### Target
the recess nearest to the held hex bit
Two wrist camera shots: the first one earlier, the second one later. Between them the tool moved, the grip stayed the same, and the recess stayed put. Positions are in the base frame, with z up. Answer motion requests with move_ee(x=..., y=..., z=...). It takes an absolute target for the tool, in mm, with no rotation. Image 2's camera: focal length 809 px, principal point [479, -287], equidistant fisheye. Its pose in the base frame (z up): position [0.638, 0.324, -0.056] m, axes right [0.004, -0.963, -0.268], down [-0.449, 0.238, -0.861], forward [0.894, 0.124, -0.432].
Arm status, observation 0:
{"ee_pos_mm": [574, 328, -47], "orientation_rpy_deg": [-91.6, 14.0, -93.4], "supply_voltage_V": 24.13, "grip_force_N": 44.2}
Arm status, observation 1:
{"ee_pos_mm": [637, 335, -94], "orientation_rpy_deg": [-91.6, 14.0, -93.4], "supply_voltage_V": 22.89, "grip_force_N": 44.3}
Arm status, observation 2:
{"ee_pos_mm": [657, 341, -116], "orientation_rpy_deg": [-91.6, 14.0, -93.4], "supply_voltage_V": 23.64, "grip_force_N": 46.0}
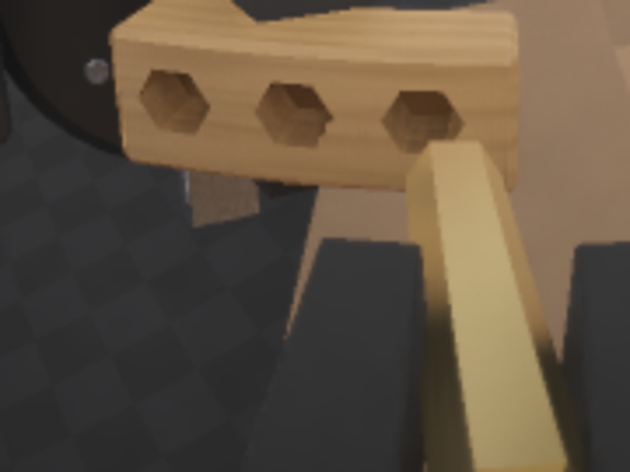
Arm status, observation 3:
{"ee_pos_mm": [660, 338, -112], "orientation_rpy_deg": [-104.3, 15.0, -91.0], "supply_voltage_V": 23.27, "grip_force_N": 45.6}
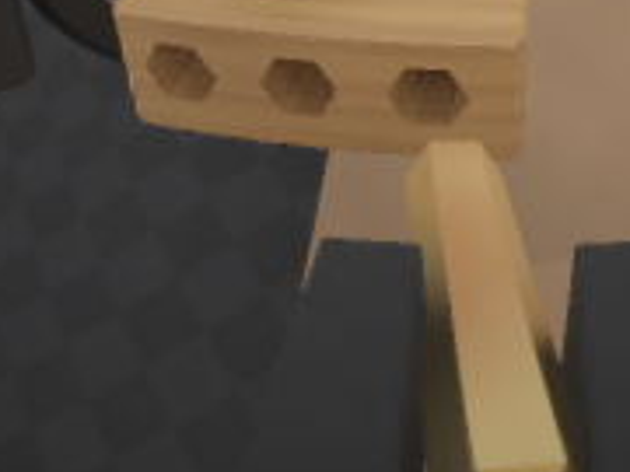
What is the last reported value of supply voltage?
23.27 V
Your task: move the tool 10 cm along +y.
move_ee(x=660, y=438, z=-112)
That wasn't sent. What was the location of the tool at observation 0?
[574, 328, -47]
